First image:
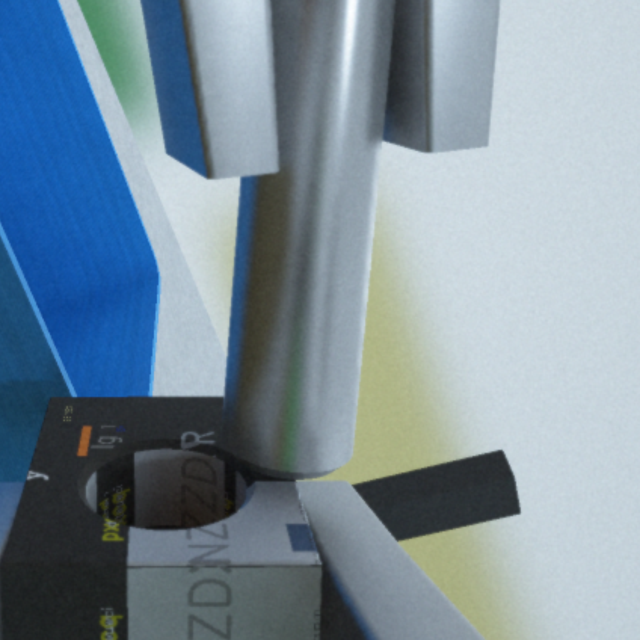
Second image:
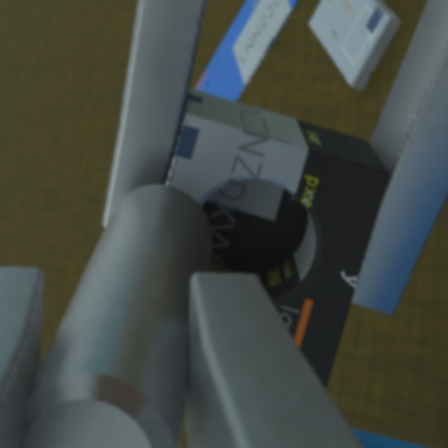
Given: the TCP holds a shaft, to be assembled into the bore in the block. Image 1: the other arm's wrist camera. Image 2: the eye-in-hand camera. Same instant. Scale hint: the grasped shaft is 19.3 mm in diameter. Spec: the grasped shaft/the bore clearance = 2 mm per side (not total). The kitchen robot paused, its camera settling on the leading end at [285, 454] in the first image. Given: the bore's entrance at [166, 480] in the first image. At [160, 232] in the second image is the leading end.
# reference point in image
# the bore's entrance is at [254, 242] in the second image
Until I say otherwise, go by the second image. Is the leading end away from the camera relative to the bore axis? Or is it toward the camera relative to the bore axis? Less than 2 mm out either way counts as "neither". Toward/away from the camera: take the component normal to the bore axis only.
Toward

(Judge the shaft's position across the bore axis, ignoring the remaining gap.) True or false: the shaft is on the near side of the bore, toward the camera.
True

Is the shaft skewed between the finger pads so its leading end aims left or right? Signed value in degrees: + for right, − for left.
8

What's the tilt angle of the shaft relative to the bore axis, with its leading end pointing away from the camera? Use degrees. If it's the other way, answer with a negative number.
-1

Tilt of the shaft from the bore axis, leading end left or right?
Right

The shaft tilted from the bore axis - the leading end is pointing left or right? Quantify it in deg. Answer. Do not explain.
Right, 4°
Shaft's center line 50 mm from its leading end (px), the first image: [313, 116]
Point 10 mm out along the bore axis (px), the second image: [257, 262]
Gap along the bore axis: 0.0026 m
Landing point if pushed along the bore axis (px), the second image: [161, 227]
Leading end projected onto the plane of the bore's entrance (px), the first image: [284, 471]
